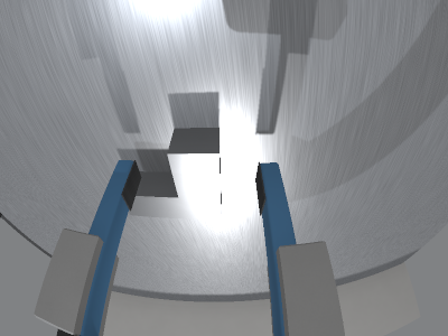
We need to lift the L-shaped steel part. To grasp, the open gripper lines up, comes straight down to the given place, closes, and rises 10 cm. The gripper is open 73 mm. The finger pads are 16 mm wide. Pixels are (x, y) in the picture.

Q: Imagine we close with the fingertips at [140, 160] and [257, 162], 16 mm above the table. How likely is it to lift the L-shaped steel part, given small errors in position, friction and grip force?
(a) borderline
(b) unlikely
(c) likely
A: c
